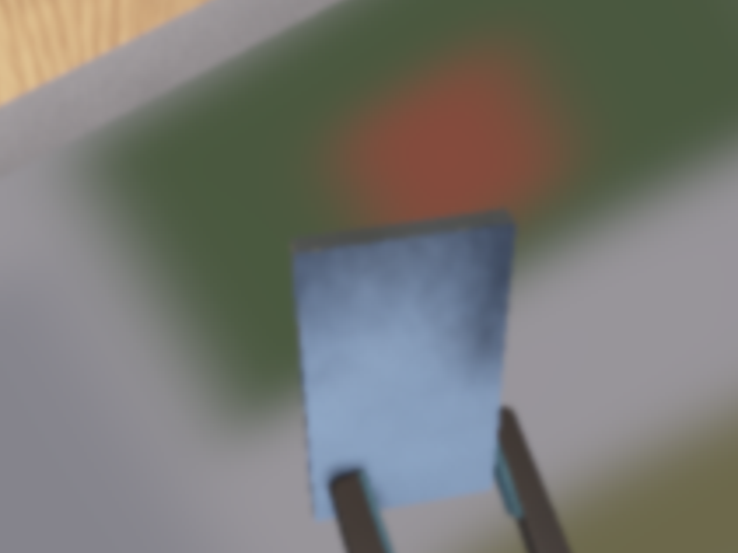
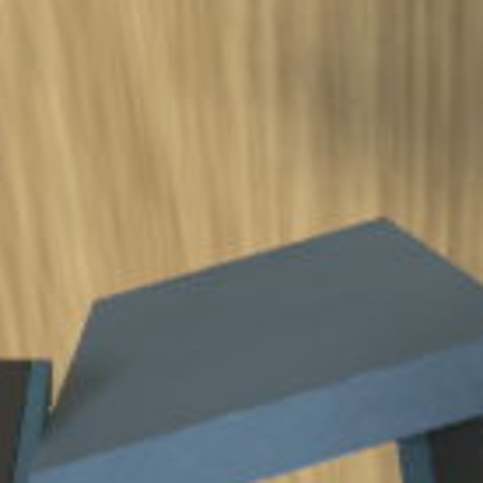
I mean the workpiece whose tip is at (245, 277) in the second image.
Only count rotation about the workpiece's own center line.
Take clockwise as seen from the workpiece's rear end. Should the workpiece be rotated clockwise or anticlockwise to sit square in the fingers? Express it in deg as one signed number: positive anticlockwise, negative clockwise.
-17
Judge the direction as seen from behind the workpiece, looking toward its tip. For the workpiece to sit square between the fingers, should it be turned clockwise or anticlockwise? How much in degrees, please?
17° clockwise
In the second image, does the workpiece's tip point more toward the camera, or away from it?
Away
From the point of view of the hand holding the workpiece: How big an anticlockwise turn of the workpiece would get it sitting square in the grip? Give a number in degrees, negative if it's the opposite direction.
-17
